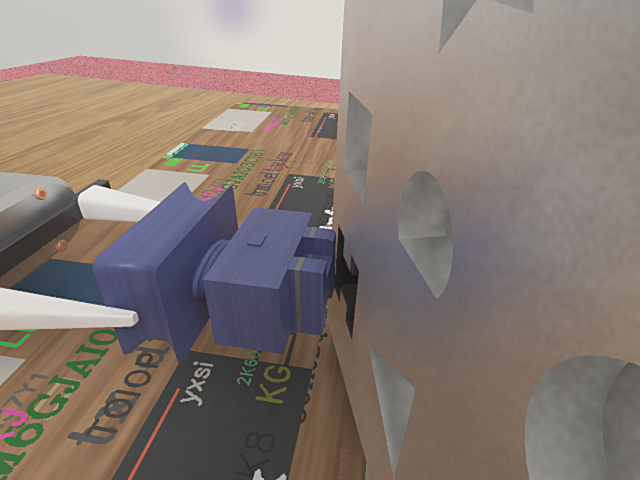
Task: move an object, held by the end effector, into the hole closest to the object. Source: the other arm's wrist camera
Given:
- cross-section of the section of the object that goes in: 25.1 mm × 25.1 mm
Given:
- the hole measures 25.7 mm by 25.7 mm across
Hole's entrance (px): x=345, y=280
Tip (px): x=329, y=281
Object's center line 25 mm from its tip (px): x=257, y=272
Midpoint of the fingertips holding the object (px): x=182, y=262
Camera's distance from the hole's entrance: 13.7 cm
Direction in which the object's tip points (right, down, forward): [0.98, 0.10, -0.16]
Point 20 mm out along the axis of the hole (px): x=285, y=285
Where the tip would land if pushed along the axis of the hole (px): x=345, y=279
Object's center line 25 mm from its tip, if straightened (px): x=252, y=287
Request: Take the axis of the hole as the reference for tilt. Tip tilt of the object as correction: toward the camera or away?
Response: As correction, the tip should be tilted 18° away from the camera.
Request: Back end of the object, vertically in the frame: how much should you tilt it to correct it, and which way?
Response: 12°, down
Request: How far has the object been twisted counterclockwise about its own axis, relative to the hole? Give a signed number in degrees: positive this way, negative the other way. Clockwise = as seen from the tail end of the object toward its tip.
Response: 0
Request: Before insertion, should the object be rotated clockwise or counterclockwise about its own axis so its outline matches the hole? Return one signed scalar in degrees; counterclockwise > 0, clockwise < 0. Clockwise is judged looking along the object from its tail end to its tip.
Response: 0
